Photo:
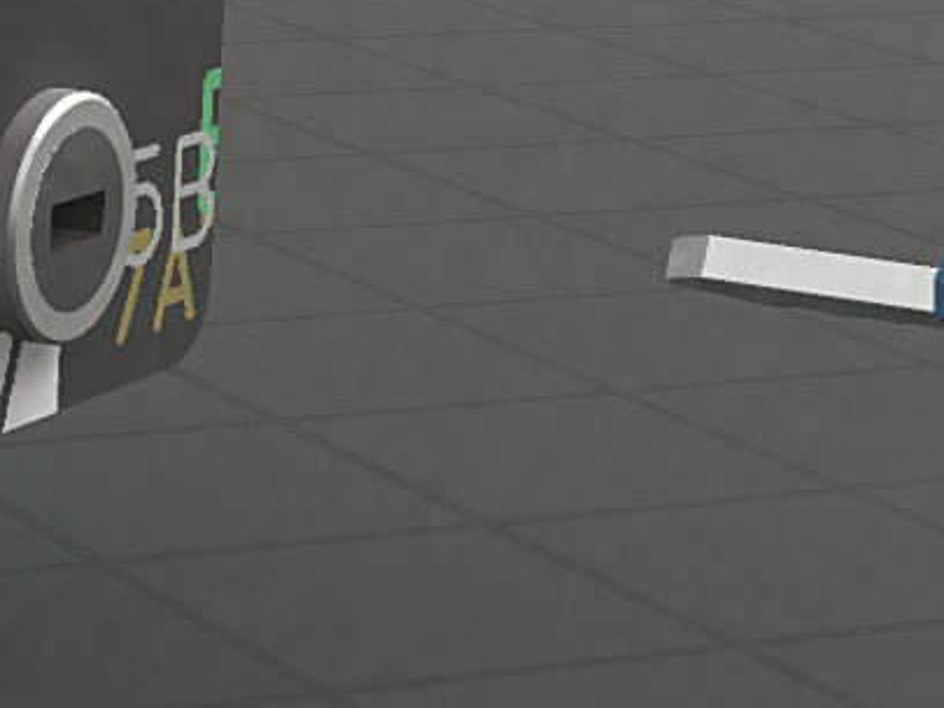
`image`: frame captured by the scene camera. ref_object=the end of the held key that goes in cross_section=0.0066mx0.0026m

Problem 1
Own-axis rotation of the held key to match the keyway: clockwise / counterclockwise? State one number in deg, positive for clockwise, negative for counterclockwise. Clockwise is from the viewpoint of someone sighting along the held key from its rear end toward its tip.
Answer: -23
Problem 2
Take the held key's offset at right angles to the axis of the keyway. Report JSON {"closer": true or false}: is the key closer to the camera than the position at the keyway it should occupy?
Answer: {"closer": true}
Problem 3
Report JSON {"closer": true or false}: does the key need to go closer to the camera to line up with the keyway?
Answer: {"closer": false}
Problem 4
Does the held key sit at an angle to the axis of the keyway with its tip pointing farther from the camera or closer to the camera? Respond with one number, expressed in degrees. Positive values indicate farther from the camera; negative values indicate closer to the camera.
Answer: -4
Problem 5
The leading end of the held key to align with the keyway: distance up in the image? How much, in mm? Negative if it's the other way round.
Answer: -3.2
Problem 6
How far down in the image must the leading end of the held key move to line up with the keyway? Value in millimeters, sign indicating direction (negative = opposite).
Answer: 3.2
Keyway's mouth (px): (77, 220)
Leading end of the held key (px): (673, 261)
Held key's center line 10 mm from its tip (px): (828, 284)
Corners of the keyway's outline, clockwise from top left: (51, 205), (104, 188), (102, 234), (49, 251)
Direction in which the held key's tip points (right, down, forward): [-0.91, -0.14, 0.40]
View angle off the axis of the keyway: 61°
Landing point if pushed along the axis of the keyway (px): (70, 170)
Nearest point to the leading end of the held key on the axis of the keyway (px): (676, 313)
